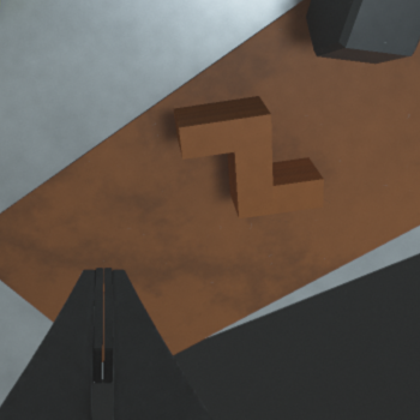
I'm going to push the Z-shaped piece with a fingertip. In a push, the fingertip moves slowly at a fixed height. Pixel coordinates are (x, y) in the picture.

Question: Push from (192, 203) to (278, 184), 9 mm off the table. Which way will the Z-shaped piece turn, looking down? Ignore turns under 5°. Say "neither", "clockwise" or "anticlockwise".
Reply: anticlockwise
